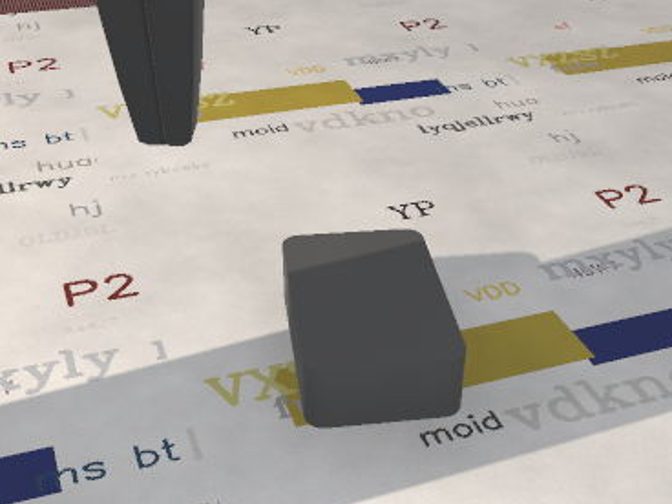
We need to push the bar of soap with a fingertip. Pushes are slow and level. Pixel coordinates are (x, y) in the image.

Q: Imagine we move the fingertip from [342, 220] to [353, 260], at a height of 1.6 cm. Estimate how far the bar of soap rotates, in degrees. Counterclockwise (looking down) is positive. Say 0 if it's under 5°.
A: 0
